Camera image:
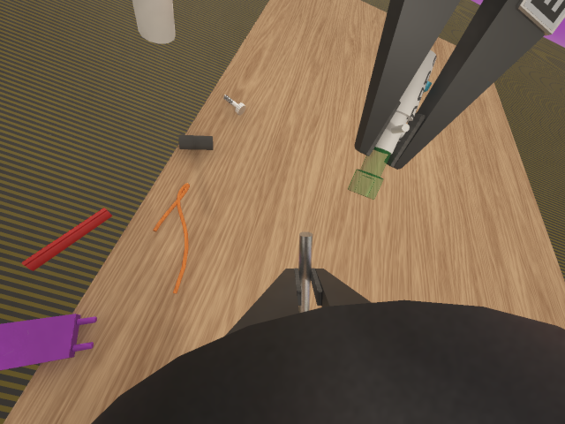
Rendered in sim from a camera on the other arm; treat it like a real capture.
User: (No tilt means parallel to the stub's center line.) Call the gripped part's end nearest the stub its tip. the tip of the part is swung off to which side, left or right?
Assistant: left

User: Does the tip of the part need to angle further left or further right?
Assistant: Further right

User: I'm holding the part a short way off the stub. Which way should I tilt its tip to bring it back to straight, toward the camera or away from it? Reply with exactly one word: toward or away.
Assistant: away

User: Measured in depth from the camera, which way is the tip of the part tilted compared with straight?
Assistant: Toward the camera

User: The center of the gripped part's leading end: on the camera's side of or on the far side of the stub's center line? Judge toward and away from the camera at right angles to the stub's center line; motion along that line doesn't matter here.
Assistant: Far side

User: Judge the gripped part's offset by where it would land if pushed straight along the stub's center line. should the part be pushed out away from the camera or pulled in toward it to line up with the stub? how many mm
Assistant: pulled in toward the camera, 14.5 mm
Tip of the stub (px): (306, 234)
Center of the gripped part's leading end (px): (360, 194)
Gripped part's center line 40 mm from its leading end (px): (403, 98)
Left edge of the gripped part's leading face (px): (347, 189)
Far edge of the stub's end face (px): (306, 231)
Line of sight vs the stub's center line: 67 degrees
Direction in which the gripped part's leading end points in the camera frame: [-0.36, 0.92, 0.17]
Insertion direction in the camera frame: [-0.01, 0.96, 0.29]
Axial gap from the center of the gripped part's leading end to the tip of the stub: 13.6 mm
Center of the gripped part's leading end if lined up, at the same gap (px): (307, 200)
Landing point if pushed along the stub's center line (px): (357, 225)
